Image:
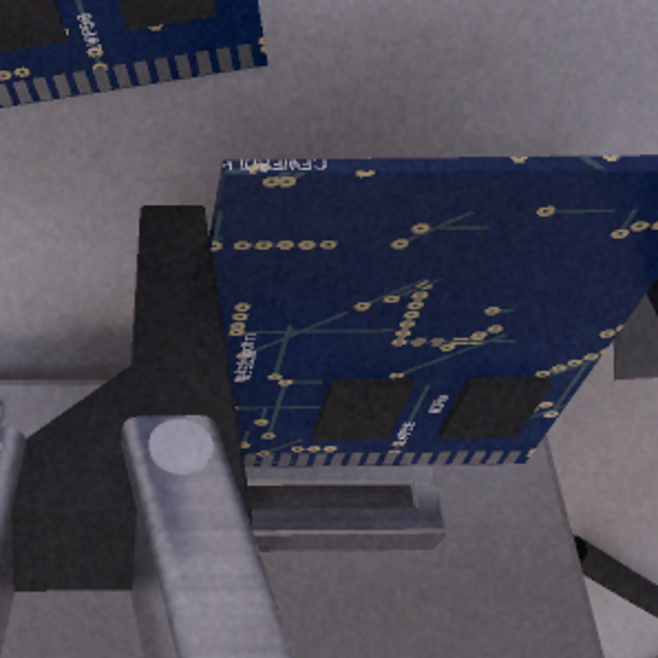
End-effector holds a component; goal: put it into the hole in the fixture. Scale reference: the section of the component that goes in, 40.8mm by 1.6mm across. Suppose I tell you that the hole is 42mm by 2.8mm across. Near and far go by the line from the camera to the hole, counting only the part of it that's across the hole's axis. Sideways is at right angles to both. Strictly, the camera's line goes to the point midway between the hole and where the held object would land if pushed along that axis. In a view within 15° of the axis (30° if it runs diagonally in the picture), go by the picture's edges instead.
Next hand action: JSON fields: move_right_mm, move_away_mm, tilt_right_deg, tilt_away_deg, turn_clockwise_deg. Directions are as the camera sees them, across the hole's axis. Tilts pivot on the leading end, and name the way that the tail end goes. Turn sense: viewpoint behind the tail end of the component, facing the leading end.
{"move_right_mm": -9.1, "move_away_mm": -7.3, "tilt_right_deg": 2, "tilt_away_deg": 1, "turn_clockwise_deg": -1}
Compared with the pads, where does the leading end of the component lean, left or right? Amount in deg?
0°
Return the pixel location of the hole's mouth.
(239, 495)
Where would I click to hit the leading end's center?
(346, 460)
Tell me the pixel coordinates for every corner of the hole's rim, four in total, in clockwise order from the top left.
(63, 485), (411, 482), (415, 505), (64, 508)
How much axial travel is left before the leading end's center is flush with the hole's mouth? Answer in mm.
7.1 mm
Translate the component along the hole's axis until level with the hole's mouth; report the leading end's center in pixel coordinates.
(334, 483)
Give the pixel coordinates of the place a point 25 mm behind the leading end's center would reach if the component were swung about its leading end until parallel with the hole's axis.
(400, 363)
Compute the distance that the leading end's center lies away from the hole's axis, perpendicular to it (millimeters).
11.7
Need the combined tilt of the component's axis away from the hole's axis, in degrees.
3
